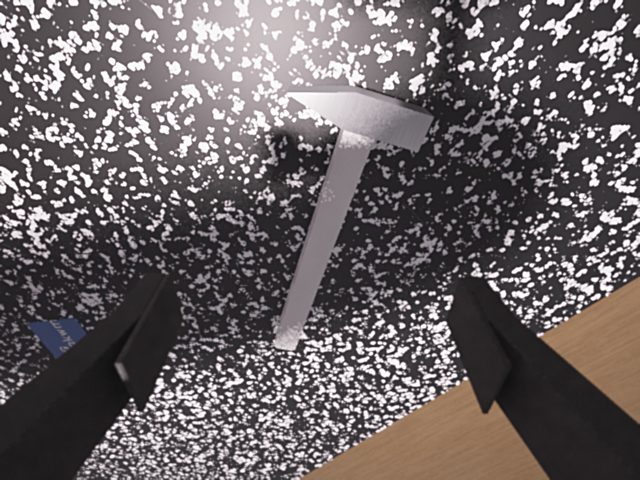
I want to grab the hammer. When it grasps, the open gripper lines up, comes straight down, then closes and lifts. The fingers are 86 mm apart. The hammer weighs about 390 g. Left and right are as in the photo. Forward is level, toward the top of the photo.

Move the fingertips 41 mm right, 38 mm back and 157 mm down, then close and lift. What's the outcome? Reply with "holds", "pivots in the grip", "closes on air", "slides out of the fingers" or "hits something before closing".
holds

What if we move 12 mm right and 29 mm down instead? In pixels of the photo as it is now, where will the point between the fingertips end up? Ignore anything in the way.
(348, 245)

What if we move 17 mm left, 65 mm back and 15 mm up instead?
(272, 449)

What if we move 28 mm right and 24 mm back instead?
(395, 348)

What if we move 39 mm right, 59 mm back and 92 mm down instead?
(378, 264)

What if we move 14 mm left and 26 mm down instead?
(279, 250)

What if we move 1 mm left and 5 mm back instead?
(313, 311)

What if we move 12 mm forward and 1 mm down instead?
(315, 265)

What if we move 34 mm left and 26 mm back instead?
(220, 352)
